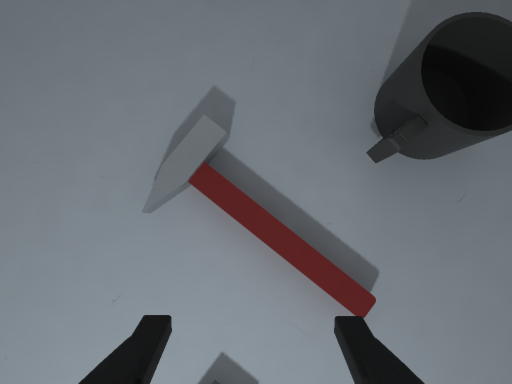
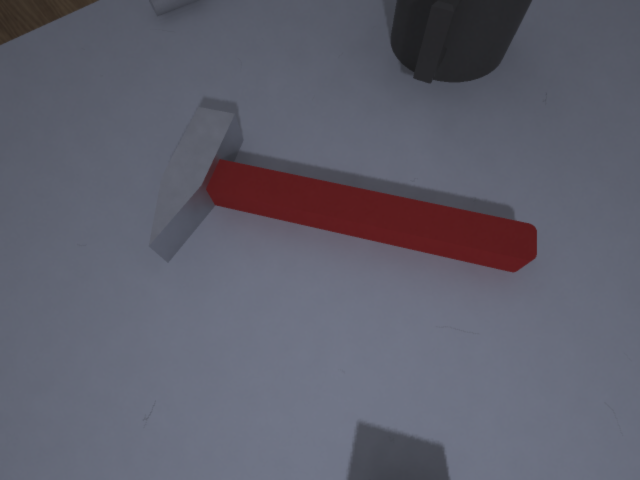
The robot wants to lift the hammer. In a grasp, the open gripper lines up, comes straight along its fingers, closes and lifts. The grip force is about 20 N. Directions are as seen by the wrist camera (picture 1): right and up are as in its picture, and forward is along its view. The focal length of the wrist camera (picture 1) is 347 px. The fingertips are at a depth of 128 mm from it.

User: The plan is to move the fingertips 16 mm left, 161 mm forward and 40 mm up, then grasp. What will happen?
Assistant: It swings in the fingers, since they grip too far from its center of mass.

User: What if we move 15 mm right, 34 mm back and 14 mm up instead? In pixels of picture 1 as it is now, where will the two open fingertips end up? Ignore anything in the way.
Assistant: [198, 321] and [419, 323]
